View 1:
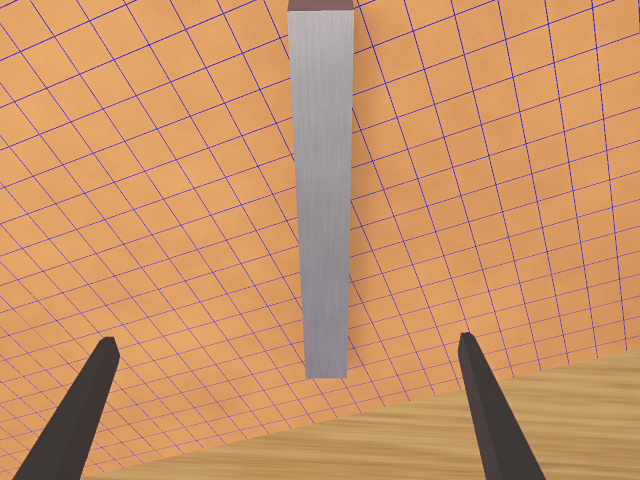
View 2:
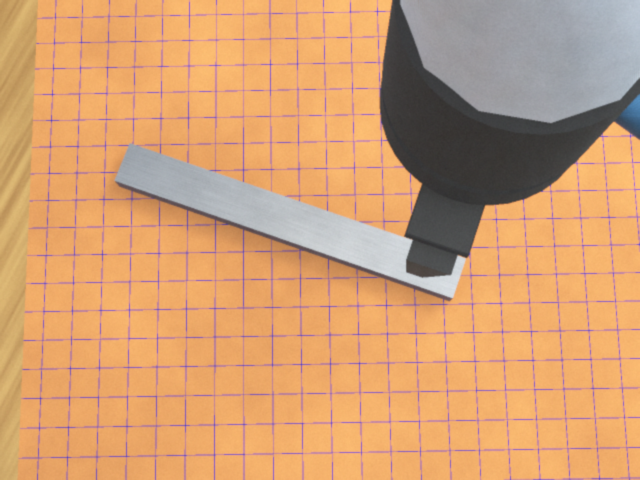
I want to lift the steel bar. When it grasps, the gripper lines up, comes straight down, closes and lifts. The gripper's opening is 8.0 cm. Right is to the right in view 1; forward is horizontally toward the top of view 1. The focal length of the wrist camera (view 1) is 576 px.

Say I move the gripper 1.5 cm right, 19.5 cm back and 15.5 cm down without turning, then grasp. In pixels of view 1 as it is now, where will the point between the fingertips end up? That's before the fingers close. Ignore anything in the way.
[332, 366]

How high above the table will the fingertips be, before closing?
0.8 cm

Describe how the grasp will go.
It swings in the fingers, since they grip too far from its center of mass.

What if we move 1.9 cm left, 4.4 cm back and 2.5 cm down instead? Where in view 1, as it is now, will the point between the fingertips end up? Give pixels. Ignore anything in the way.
[236, 378]

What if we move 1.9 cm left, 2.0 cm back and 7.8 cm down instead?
[246, 219]
